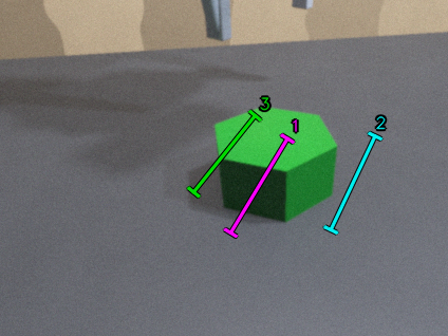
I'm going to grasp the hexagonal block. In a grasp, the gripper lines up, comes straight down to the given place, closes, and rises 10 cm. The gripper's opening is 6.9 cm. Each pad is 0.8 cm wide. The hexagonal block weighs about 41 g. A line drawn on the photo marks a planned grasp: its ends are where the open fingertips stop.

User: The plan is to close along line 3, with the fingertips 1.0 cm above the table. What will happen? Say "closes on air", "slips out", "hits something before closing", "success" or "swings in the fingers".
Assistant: slips out
